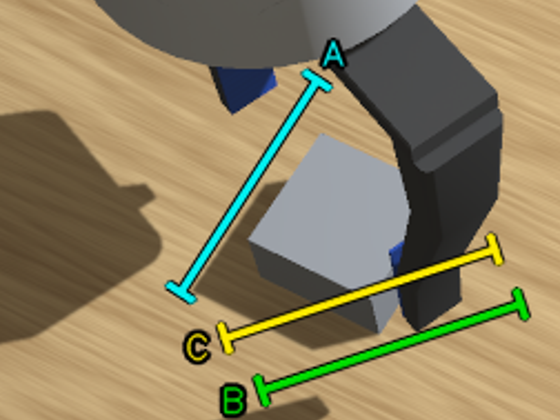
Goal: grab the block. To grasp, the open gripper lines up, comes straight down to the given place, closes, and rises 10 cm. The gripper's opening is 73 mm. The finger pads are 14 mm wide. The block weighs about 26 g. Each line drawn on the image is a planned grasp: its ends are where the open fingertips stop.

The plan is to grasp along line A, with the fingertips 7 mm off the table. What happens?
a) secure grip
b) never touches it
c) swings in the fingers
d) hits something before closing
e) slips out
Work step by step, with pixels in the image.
Open fingertips: (180, 292) and (317, 80)
Way in: clear.
Between the pads: nothing. They close 7 mm to the side of it.
Answer: b
